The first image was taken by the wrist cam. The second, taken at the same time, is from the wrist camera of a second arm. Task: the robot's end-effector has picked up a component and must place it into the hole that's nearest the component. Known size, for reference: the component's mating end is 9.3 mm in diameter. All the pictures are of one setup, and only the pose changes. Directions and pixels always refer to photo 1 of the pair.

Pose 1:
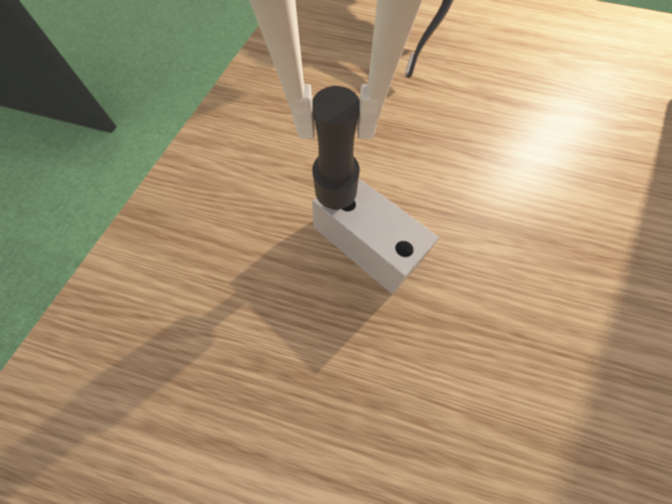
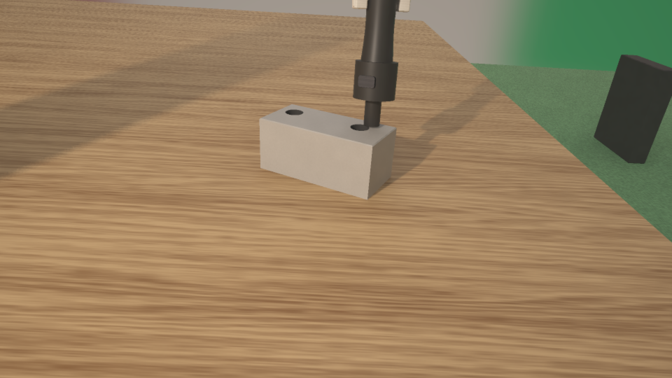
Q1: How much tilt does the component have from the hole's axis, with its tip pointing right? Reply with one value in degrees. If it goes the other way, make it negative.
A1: 2
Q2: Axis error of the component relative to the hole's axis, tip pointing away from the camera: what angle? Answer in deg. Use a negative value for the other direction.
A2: 8
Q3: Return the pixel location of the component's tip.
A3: (336, 203)

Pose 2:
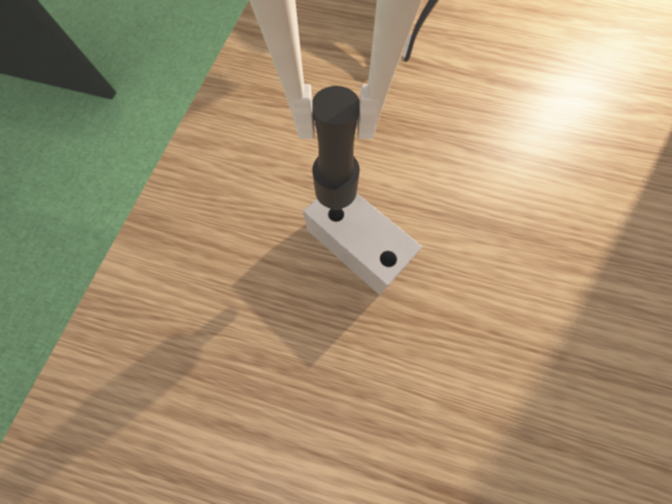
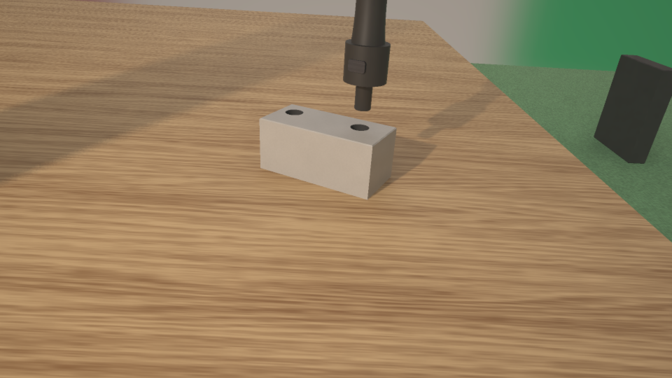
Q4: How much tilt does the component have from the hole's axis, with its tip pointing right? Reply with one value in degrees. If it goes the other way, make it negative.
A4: 0
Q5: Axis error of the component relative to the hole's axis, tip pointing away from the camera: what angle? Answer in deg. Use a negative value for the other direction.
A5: 0
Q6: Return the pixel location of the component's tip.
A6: (336, 203)

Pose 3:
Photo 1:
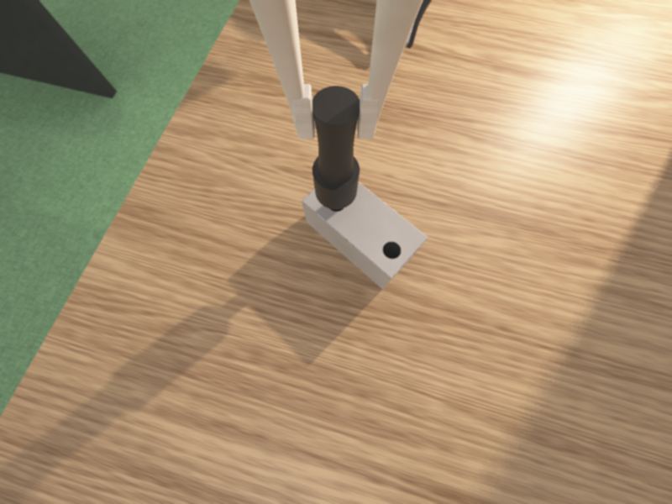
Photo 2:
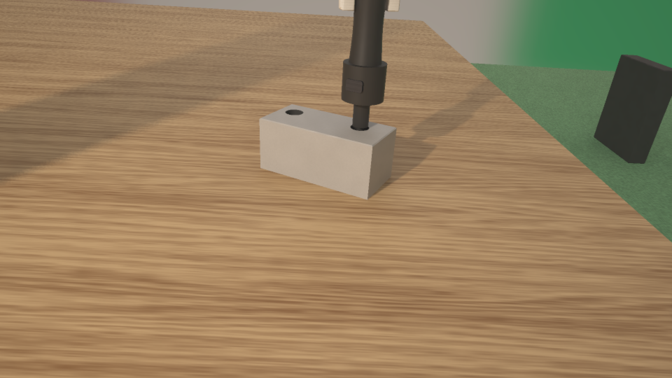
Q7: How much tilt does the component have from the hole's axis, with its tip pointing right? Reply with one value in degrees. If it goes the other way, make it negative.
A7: 0
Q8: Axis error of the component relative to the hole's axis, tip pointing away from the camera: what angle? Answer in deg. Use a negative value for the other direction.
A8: 0
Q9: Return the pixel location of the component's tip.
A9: (336, 203)

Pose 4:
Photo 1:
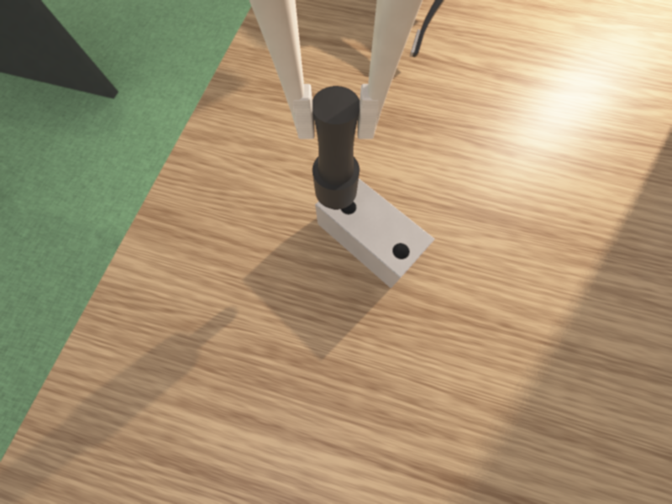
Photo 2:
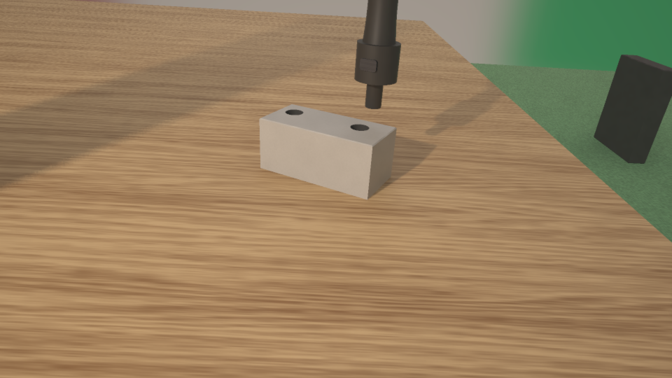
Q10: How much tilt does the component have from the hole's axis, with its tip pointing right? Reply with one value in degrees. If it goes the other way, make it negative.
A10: 0
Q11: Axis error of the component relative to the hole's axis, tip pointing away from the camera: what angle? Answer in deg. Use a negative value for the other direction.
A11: 0
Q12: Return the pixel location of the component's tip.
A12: (336, 203)
